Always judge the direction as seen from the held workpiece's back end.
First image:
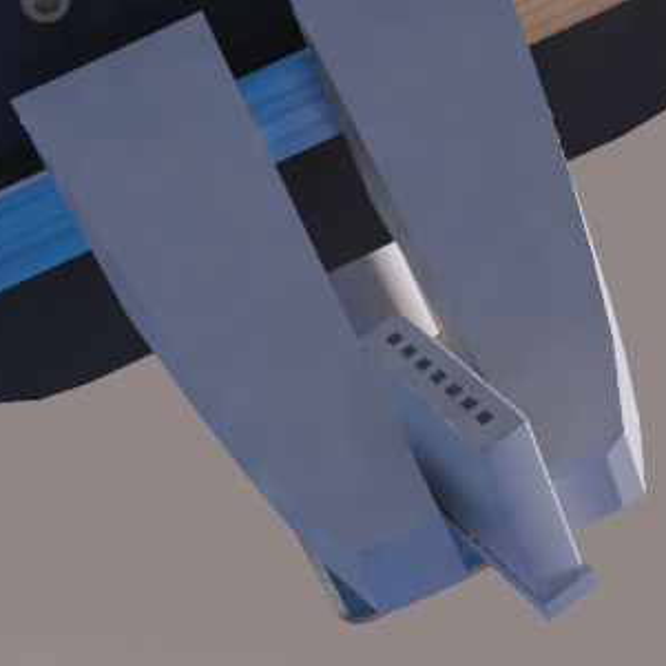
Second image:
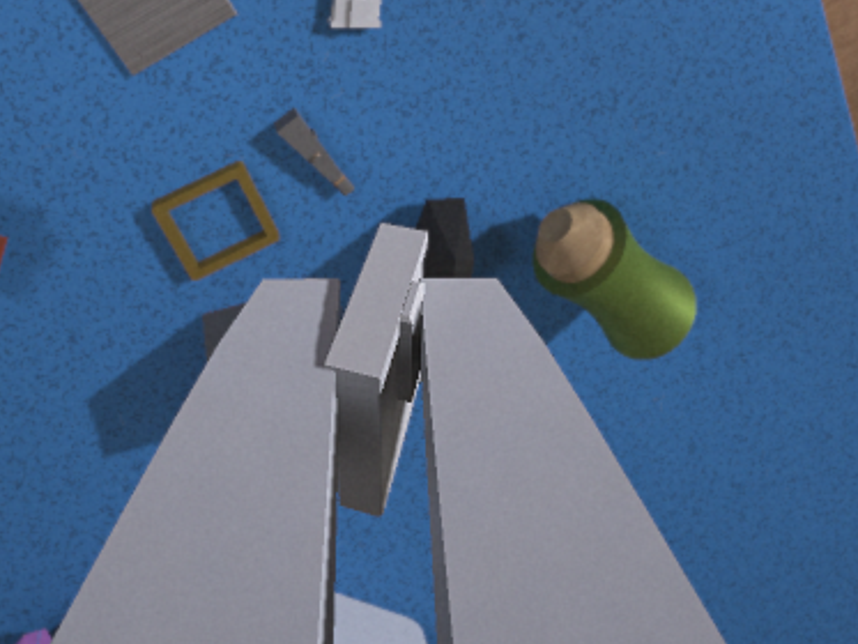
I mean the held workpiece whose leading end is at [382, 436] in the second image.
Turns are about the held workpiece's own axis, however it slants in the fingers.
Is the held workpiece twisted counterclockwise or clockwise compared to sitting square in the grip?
Clockwise
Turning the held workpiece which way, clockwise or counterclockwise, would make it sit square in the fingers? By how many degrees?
Counterclockwise, 16 degrees
